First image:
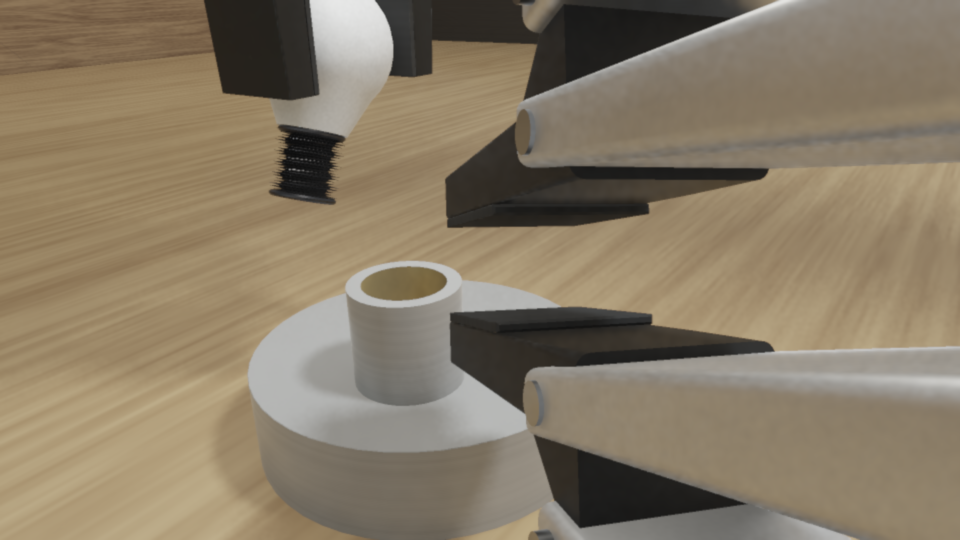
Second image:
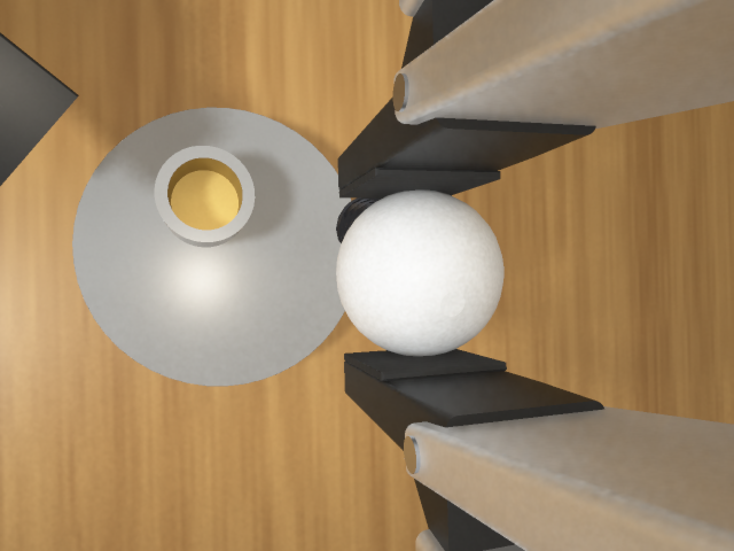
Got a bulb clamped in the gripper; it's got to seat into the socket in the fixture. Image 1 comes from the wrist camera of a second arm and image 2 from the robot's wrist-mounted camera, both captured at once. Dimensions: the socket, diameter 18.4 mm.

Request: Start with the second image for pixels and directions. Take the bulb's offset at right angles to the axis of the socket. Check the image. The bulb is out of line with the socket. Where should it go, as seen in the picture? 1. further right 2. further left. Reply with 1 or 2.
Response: 2

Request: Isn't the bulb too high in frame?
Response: No

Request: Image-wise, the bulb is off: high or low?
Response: Low

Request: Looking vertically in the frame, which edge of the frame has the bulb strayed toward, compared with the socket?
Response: The bottom edge

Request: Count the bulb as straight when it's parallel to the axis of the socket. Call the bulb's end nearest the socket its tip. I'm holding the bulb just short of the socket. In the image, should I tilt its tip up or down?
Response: Down
